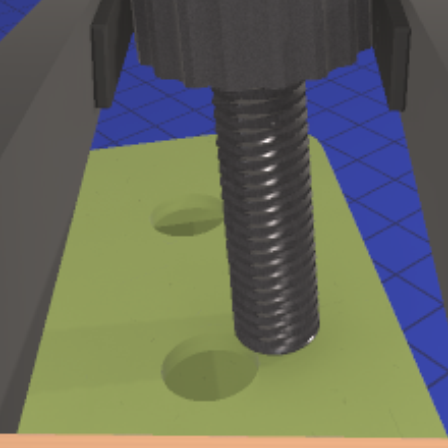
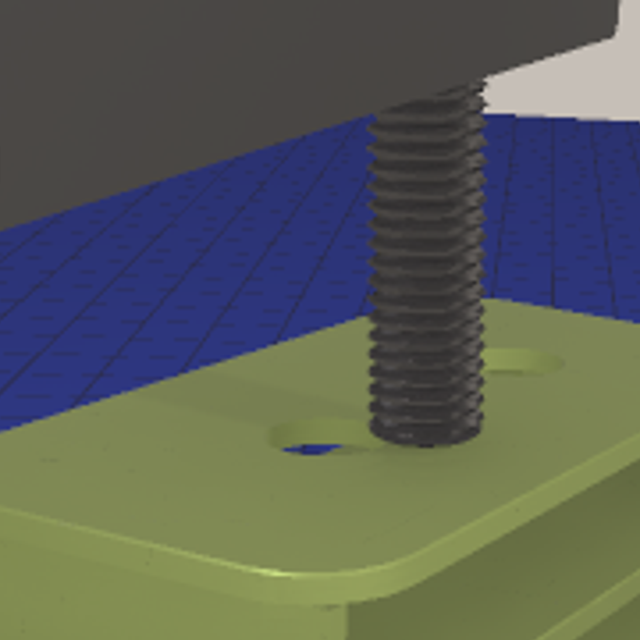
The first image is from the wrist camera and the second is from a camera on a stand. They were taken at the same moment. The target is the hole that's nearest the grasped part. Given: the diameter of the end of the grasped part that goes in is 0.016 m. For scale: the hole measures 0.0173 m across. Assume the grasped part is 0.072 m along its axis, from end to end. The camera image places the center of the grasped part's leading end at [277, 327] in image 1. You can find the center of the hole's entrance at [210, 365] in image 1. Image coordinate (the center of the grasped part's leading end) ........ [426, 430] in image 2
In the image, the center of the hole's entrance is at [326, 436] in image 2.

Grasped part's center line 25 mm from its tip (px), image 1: [268, 209]
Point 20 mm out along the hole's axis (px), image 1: [200, 269]
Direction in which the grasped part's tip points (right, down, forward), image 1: [0.07, 0.94, 0.35]
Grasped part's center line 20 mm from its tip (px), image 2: [426, 290]
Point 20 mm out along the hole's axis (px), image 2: [327, 296]
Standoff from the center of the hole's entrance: 2.0 mm
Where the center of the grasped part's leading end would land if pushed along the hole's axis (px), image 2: [425, 444]
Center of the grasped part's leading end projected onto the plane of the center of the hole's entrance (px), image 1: [278, 336]
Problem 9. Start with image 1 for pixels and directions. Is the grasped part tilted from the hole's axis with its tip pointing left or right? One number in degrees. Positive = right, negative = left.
0
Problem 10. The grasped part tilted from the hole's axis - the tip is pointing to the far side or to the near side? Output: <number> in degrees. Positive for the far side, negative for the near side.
1
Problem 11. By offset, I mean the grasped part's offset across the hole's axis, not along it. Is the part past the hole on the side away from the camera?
Yes
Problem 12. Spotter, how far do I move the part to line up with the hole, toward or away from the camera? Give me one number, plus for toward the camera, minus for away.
+5.8 mm
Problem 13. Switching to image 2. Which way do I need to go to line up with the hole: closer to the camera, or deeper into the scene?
Deeper into the scene.
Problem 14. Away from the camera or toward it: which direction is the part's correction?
Away from the camera.
